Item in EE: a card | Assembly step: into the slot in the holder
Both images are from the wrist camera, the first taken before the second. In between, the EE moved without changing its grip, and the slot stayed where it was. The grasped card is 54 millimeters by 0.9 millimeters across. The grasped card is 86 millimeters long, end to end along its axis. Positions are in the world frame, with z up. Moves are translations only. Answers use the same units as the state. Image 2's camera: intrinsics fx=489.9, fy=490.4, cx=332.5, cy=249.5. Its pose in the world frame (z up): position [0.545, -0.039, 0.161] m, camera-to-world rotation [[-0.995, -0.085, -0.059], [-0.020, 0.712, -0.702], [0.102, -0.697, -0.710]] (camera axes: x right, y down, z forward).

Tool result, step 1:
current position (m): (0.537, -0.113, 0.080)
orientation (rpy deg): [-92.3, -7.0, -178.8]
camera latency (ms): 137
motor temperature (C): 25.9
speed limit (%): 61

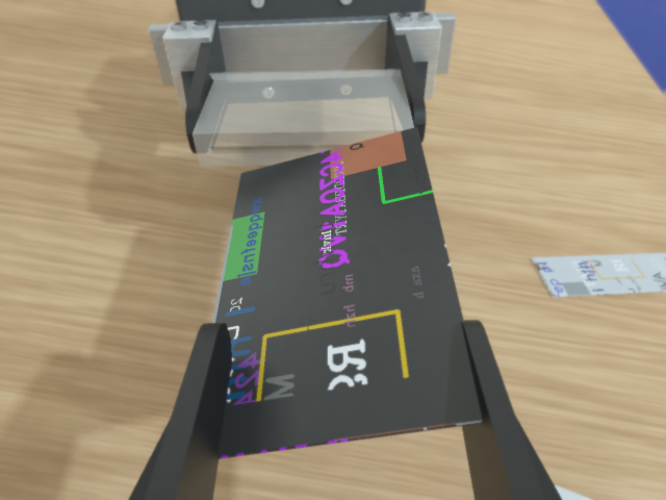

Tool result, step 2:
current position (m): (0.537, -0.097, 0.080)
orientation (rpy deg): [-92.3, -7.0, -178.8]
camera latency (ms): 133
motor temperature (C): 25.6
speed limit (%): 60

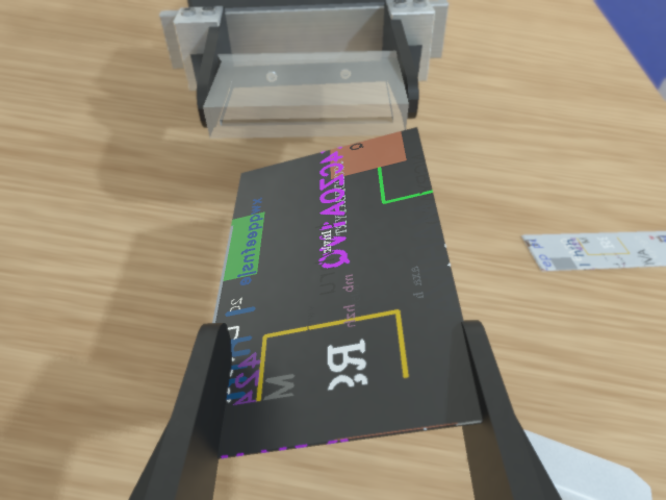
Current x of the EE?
0.537 m
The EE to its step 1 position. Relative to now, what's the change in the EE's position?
(0.000, -0.016, 0.000)
